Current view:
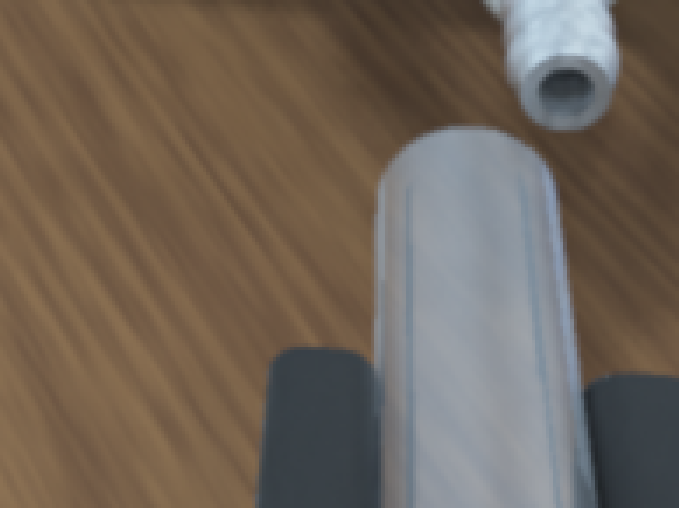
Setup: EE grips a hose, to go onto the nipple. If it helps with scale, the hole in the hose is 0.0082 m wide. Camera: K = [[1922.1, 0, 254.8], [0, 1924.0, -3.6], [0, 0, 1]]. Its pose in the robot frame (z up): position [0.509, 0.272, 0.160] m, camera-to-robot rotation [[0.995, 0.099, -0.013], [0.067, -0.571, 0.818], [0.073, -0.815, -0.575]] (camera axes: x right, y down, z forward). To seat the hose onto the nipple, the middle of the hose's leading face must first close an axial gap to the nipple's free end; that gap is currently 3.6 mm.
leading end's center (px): (466, 201)
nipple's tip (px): (566, 92)
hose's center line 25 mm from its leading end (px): (480, 447)
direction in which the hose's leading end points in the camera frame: [0.07, -0.46, 0.89]
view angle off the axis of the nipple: 32°
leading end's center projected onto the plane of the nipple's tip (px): (465, 170)
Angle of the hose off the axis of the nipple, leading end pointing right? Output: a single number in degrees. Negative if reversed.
0
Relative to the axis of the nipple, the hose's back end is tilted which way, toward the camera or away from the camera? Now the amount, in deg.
toward, 2°
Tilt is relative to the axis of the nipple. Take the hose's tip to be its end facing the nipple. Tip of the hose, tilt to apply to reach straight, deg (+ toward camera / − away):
2°
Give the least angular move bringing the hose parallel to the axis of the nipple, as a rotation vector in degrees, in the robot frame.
[2, 0, 0]
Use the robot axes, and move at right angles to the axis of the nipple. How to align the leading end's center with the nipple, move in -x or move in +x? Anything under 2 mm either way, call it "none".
+x
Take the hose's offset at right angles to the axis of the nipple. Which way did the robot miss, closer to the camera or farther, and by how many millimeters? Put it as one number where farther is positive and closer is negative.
+6 mm
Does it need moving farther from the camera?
No.
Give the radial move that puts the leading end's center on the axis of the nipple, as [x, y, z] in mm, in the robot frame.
[5.9, 0.6, 7.1]
